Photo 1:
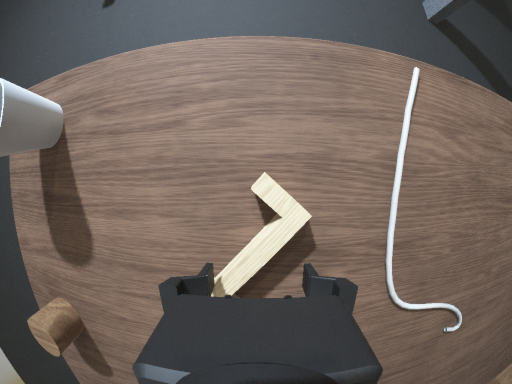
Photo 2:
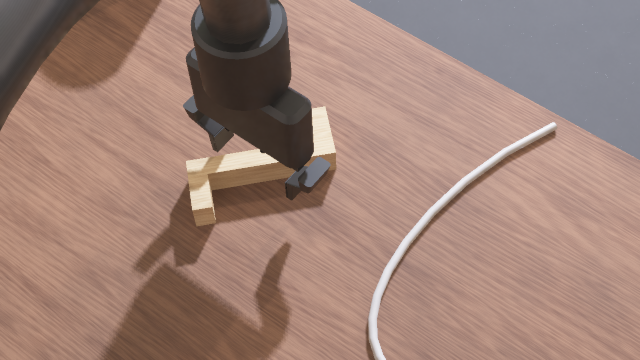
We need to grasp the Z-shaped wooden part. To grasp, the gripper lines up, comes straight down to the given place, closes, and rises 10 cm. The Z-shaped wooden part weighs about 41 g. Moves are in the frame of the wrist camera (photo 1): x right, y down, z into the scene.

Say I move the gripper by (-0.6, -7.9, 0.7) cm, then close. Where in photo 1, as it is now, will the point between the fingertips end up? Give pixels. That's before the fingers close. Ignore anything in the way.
(250, 173)

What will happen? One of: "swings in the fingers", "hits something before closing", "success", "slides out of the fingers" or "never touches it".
slides out of the fingers
